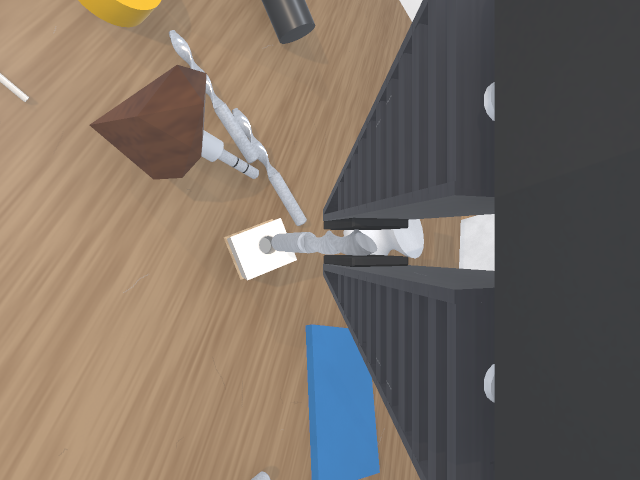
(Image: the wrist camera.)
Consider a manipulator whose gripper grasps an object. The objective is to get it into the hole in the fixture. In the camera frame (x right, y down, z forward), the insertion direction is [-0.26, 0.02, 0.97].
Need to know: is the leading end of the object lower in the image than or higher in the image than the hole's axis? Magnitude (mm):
Higher, 1 mm
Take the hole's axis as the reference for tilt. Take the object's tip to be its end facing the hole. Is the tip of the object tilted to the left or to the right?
The tip is tilted to the left.
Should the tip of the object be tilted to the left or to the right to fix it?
The tip should be tilted to the right.
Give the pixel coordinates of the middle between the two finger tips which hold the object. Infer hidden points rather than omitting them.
(348, 242)
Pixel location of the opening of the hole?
(268, 245)
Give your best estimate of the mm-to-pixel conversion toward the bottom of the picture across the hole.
2.0
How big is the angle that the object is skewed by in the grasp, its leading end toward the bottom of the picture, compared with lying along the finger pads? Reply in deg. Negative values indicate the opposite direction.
0.0
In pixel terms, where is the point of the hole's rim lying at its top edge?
(268, 236)
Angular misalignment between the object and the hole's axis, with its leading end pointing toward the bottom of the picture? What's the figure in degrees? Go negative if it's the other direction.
-1.1
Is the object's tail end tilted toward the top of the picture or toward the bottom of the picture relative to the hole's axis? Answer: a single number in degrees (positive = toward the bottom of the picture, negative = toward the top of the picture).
1.1
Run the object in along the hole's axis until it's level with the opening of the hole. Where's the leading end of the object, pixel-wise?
(272, 243)
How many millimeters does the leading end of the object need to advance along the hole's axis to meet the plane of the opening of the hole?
Can't tell exactly from nearly end-on: probably 13 to 36 mm. A look from the side would help.
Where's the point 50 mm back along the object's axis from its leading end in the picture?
(321, 242)
